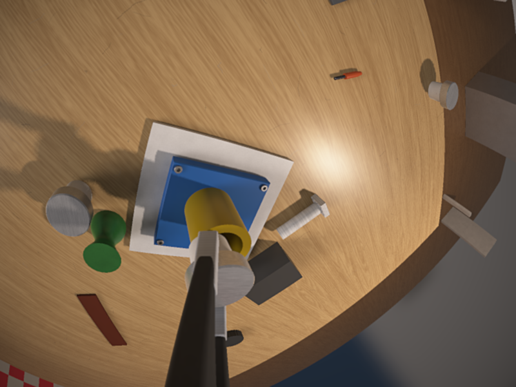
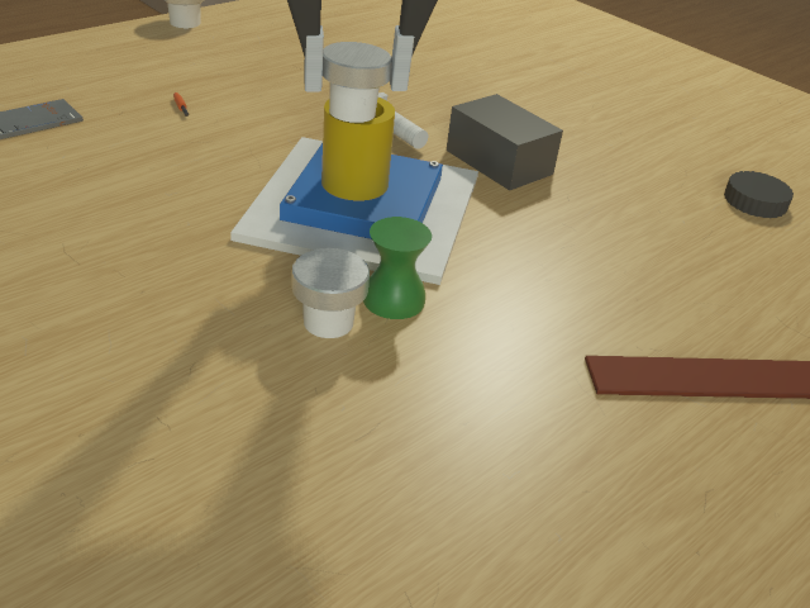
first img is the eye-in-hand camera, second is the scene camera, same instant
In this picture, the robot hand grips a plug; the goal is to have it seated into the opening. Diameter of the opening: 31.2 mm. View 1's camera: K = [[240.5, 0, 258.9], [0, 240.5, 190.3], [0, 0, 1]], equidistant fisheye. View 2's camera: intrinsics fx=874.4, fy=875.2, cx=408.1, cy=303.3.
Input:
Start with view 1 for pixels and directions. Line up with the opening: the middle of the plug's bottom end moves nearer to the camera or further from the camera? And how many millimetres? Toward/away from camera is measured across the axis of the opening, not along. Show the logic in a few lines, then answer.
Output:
View 1: leading end at (208, 248), opening at (222, 248)
View 2: leading end at (352, 112), opening at (359, 108)
Let g be the gap along the axis, d the offset away from view 1's camera, and s the offset to the right in view 1
s ≈ -10.0 mm
In view 1 it looks -4.0 mm out along the axis: 0.71 g + 0.71 d + 0.03 s = -4.0
In view 2 it looks -4.5 mm across the axis (right is positive): 0.96 d - 0.29 s = -4.5
Solving: g = 2.5 mm, d = -7.7 mm
So: Further, 7.7 mm
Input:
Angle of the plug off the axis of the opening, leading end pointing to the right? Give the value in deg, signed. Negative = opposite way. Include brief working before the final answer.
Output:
Leading end at (208, 248)
30 mm back along its center line: (219, 280)
If it were straight, that would be at (218, 279)
The difference has a component of 0.9 px to the right
At about 1.59 px/mm, that's 0.9 / 1.59 = 0.6 mm
Its back end leans asin(0.6 / 30) = 1° that way, so its leading end points to the left
So: -1
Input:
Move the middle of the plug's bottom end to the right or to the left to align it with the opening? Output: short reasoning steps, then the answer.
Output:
Leading end at (208, 248), opening at (222, 248)
Gap along the axis ≈ 2.4 mm
Pushed straight in, it lands at (207, 245)
Its miss has a component of 13.5 px to the left
Scale that way ≈ 1.36 px/mm
Offset = 13.5 / 1.36 = 9.9 mm
So: Right
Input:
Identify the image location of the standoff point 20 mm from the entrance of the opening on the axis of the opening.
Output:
(230, 268)
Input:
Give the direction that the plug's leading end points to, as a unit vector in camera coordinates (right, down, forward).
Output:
[-0.38, -0.50, 0.78]
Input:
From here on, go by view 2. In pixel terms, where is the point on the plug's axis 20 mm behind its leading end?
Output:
(354, 81)
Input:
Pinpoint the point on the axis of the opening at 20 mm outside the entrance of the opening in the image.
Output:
(361, 78)
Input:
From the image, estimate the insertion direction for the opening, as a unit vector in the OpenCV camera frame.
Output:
[-0.09, 0.79, 0.61]
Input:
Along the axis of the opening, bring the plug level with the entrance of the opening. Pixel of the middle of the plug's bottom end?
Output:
(352, 116)
